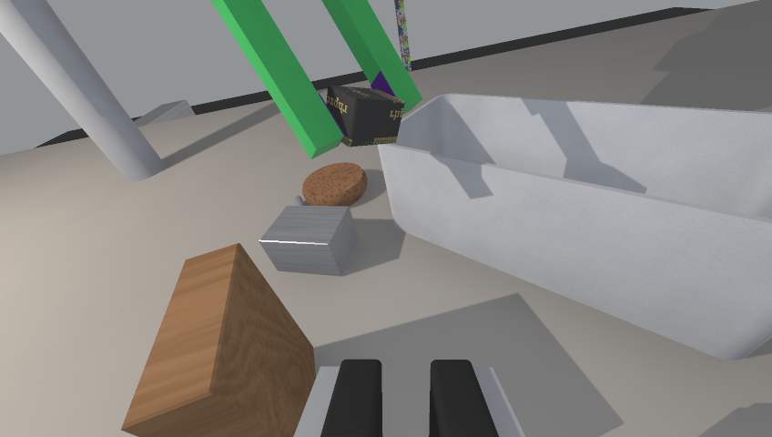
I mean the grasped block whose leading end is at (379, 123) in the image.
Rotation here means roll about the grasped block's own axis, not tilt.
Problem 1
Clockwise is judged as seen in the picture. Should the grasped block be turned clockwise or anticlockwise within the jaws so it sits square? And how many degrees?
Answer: anticlockwise, 21 deg
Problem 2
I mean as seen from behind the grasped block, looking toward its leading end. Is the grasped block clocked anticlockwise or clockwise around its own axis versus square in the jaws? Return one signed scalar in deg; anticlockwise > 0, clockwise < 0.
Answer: 21
